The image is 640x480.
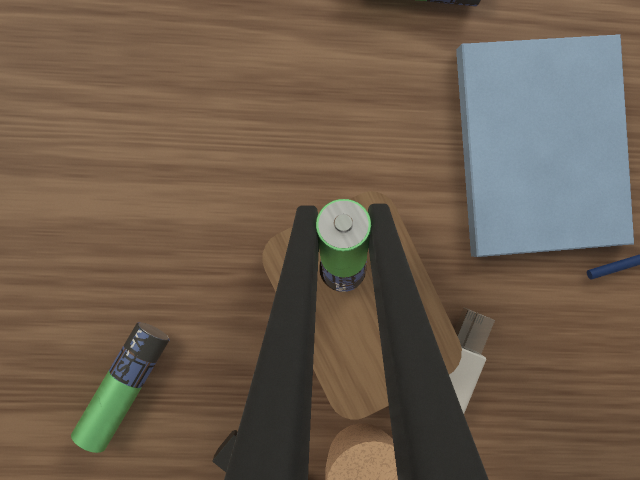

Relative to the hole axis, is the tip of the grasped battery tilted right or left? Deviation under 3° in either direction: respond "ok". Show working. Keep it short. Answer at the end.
Tip at (343,271)
50 mm back along its center line: (343,224)
If it were straight, that would be at (364,285)
The difference has a component of 19.3 px left
At about 3.9 px/mm, that's 19.3 / 3.9 = 4.9 mm
Its back end leans asin(4.9 / 50) = 6° that way, so its tip points right
=> Right
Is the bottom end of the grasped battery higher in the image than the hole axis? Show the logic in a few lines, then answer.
Tip at (343,271), hole at (342,268)
Gap along the axis ≈ 3.3 mm
Pushed straight in, it lands at (342,270)
Its miss has a component of 2.4 px down in the image
Scale that way ≈ 2.89 px/mm
Offset = 2.4 / 2.89 = 0.8 mm
=> No
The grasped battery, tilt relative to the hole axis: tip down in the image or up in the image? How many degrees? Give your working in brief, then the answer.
Tip at (343,271)
50 mm back along its center line: (343,224)
If it were straight, that would be at (364,285)
The difference has a component of 60.9 px up in the image
At about 3.92 px/mm, that's 60.9 / 3.92 = 15.5 mm
Its back end leans asin(15.5 / 50) = 18° that way, so its tip points down in the image
=> 18° down
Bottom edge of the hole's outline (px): (342,291)
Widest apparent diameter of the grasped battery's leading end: 42 px
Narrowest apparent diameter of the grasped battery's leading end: 40 px
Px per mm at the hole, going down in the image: 2.9
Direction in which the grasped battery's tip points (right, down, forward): [0.04, 0.29, 0.95]
